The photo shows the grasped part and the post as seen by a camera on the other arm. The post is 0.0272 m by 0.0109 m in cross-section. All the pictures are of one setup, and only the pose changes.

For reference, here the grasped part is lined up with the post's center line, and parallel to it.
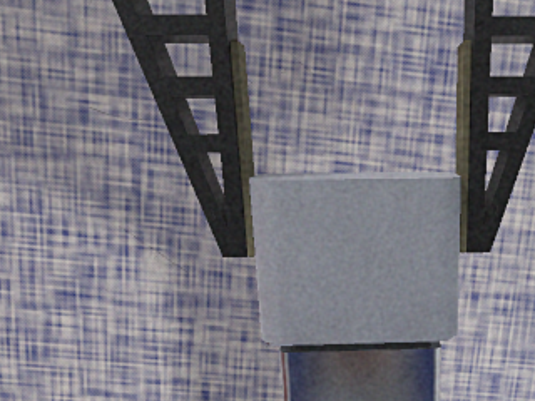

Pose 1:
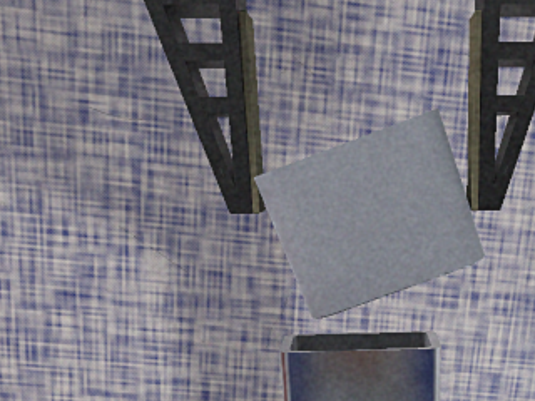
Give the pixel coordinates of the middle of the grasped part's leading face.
(397, 282)
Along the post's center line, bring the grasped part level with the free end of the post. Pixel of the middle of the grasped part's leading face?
(397, 325)
